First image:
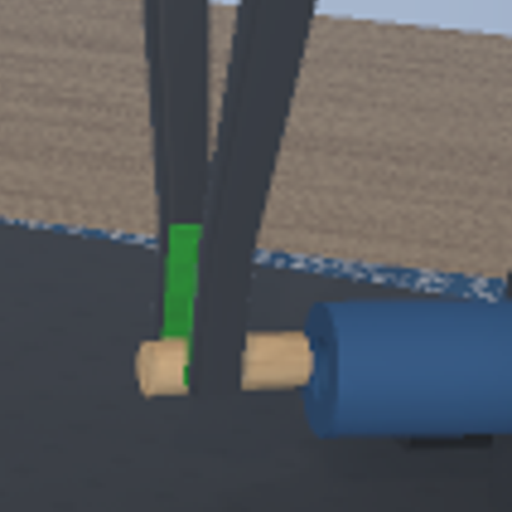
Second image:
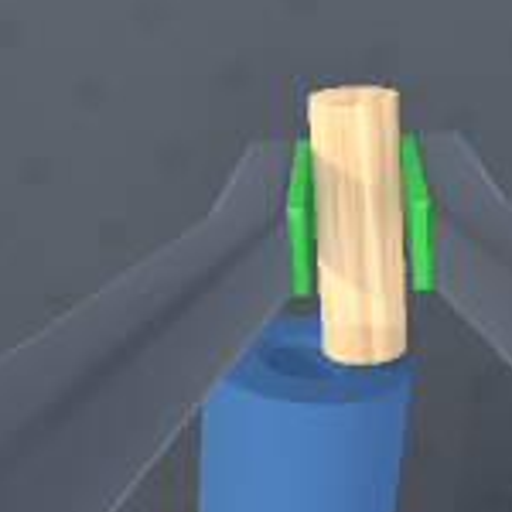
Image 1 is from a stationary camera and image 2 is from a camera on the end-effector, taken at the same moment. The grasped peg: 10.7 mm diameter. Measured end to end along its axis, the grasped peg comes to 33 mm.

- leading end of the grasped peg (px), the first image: (300, 358)
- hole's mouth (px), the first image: (319, 369)
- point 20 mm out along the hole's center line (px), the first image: (222, 370)
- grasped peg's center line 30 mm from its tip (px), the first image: (161, 367)
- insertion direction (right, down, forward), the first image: [0.95, 0.03, 0.30]
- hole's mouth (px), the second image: (308, 356)
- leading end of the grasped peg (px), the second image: (364, 346)
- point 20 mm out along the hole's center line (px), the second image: (321, 209)
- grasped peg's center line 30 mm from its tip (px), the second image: (353, 119)
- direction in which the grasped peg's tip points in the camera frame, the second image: [0.05, 0.97, 0.26]
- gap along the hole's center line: 2.0 mm
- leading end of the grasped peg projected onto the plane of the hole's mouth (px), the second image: (363, 360)
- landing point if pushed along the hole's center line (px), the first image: (309, 358)
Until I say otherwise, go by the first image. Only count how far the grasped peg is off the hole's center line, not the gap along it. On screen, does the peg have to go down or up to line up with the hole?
Down
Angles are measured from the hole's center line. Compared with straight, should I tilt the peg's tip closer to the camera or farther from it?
Closer to the camera.
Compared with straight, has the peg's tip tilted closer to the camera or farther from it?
Farther from the camera.
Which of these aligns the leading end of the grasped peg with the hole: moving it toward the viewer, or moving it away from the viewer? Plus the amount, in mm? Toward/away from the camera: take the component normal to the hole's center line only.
toward, 6.8 mm
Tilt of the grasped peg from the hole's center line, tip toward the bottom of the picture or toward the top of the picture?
up
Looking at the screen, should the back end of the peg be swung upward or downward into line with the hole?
upward
